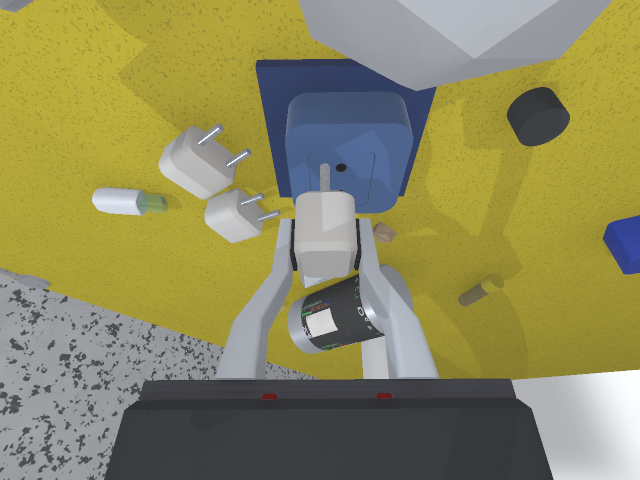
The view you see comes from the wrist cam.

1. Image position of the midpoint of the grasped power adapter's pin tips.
[324, 179]

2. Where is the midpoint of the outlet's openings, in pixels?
[340, 181]

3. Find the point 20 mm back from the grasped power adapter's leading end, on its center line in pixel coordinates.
[325, 215]

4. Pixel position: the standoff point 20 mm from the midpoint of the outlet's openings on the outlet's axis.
[341, 211]

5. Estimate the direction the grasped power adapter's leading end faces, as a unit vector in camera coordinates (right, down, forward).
[-0.01, -0.89, 0.46]

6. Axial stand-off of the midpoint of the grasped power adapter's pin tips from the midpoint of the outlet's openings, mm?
11.7 mm

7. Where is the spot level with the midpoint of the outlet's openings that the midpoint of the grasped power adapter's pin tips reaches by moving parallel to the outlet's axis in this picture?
[324, 162]

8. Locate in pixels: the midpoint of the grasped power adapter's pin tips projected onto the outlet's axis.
[341, 198]

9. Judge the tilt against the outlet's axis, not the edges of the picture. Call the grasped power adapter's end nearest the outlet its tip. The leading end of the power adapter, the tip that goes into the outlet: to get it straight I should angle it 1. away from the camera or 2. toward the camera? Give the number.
1

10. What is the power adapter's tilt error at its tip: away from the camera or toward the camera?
The tip is off by 6.6° toward the camera.

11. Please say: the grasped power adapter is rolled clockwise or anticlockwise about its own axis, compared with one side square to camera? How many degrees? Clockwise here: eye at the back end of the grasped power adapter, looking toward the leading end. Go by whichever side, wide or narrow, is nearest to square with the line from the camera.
0.1 deg clockwise

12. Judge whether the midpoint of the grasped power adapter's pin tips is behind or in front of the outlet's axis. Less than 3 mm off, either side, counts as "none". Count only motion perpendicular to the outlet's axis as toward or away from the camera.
in front

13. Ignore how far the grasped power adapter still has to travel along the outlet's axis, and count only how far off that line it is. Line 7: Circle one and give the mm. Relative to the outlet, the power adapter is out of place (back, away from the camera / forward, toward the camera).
Forward, toward the camera, 13.6 mm

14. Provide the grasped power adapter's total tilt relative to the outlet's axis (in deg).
6.6

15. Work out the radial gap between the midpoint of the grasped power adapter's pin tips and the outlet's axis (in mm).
15.7
